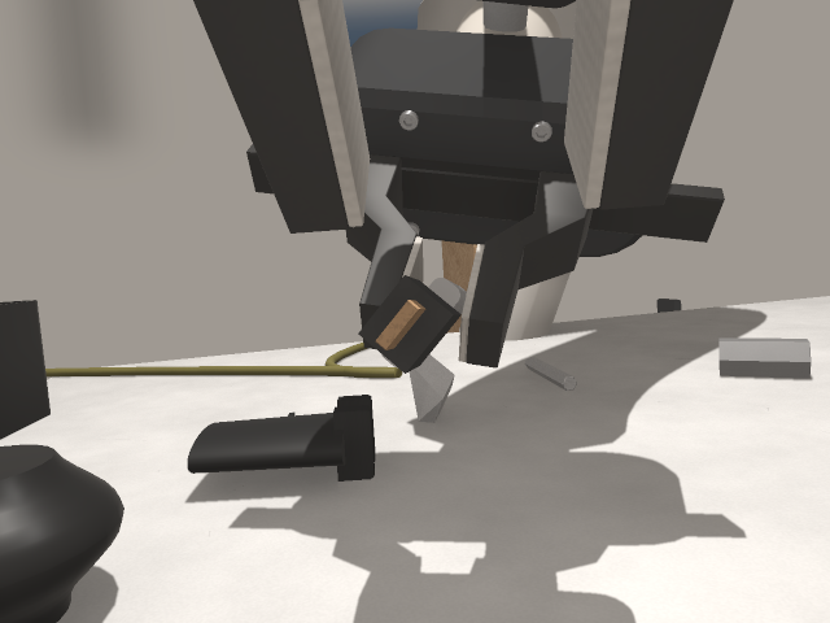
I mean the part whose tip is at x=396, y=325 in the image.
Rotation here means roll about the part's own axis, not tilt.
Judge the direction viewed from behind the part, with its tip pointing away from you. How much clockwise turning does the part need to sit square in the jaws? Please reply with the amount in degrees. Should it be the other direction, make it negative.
31
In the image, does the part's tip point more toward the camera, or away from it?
Toward
